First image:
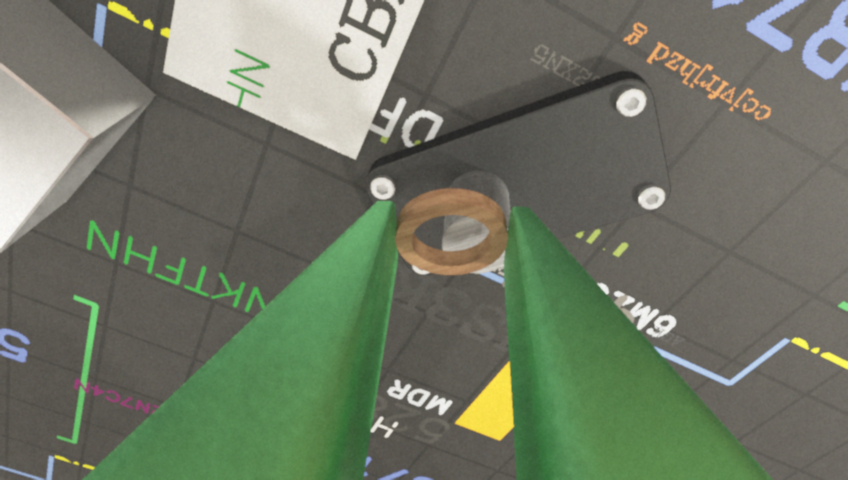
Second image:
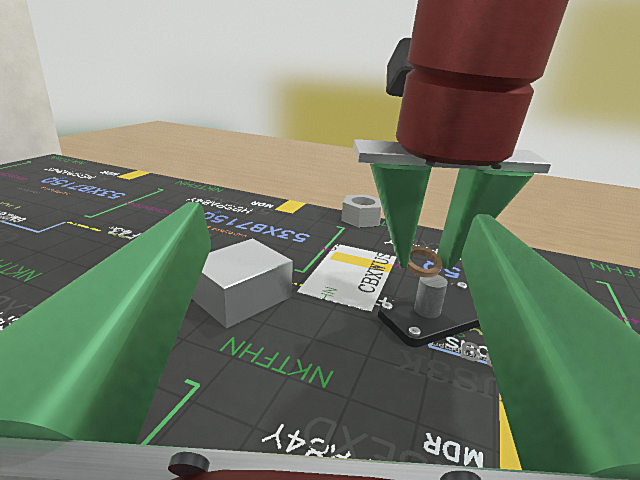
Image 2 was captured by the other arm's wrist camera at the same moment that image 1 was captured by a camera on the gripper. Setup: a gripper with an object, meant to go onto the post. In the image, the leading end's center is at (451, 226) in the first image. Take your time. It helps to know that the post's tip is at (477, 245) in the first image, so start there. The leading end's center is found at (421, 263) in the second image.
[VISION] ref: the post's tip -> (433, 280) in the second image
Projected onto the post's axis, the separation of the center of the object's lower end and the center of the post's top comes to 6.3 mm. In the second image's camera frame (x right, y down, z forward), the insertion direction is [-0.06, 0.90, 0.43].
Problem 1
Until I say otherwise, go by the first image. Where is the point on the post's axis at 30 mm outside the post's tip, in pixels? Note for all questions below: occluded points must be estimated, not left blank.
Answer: (476, 333)
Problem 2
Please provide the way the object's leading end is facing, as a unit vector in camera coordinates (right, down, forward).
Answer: [0.01, -0.78, 0.63]
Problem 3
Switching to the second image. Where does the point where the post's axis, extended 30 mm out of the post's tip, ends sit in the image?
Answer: (442, 236)
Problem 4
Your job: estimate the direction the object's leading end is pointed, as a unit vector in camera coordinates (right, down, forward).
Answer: [-0.13, 0.74, 0.65]
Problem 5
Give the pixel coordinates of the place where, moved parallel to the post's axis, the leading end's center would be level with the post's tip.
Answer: (419, 272)
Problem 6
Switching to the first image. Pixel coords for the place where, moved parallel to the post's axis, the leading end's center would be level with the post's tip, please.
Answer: (452, 211)
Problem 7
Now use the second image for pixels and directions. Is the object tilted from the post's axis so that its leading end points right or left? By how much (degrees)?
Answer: left, 10°
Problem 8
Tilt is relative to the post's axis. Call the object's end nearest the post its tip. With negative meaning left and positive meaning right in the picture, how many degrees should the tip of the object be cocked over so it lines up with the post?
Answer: 10°
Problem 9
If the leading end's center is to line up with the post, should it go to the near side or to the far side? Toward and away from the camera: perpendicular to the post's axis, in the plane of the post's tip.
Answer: near side
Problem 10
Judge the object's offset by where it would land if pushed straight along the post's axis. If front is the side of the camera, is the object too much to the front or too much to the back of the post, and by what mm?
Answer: Too much to the back, 6.0 mm.
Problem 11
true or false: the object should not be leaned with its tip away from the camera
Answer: true
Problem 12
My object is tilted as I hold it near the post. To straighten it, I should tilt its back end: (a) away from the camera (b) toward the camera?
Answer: a
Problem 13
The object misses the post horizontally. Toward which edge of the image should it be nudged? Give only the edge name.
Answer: right
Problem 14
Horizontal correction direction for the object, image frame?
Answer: right
